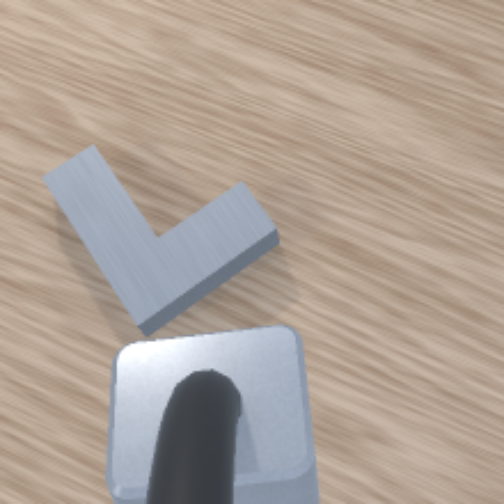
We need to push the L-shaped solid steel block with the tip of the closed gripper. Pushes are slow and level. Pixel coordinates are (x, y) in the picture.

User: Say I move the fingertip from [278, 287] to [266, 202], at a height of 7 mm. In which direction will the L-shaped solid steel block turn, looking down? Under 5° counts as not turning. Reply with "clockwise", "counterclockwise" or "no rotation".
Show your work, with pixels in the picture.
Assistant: In the picture, it goes mostly up.
The center of mass is at [154, 239].
The push's line passes right of the center of mass.
Pushing up, right of the center of mass, turns it counterclockwise.
Answer: counterclockwise
